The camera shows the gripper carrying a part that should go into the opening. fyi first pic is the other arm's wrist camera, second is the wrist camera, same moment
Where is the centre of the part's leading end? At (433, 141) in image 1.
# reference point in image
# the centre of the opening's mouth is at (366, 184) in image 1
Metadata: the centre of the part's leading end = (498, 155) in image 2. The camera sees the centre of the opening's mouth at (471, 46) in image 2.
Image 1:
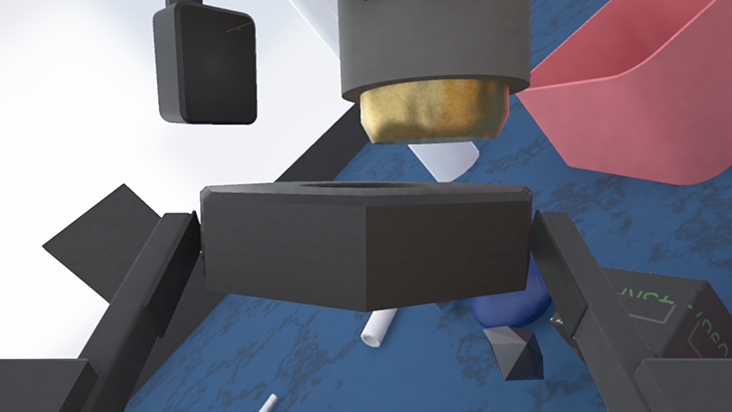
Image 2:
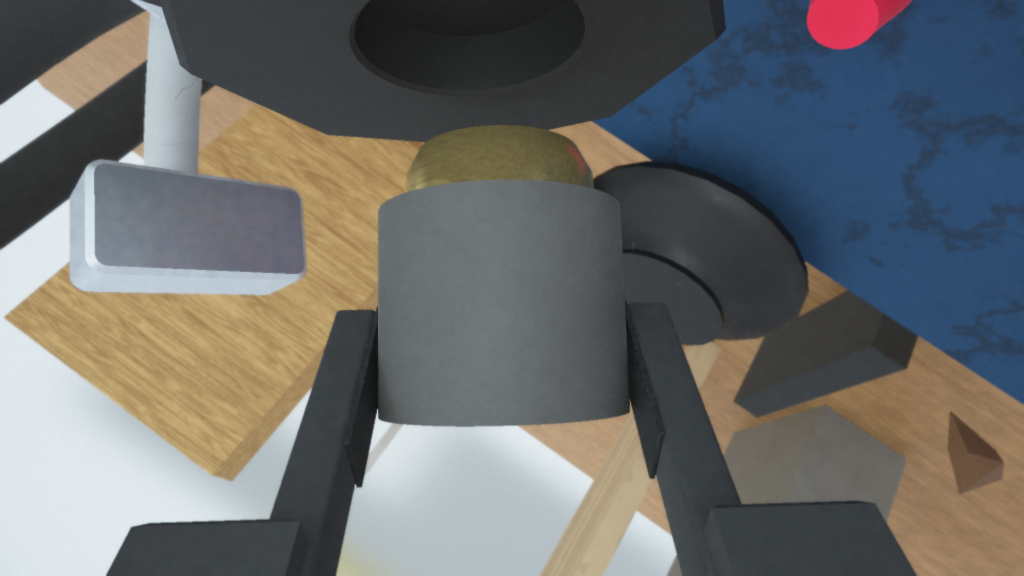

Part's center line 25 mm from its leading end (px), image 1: (430, 13)
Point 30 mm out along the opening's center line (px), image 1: (366, 50)
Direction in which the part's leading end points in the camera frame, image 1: [0.04, 0.99, 0.10]
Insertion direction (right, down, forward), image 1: [0.00, 1.00, 0.09]
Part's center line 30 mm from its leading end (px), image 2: (503, 348)
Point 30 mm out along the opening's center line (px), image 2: (484, 275)
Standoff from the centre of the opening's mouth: 9.2 mm
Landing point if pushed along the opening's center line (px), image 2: (494, 99)
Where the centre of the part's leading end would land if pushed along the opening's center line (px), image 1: (432, 186)
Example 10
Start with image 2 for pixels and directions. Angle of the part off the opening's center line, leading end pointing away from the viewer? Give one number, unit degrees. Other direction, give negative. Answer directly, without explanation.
1
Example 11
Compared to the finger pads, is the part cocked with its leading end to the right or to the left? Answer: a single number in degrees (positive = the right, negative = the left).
0
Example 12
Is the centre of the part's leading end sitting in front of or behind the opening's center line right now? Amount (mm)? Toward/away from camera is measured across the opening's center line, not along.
Behind, 16.8 mm
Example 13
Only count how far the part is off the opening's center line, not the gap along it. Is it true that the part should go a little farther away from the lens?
No
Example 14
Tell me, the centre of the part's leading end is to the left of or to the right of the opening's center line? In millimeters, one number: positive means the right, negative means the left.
2.9
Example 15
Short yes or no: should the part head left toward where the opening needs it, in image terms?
Yes
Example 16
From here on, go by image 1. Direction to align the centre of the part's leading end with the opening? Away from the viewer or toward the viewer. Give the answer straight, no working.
Away
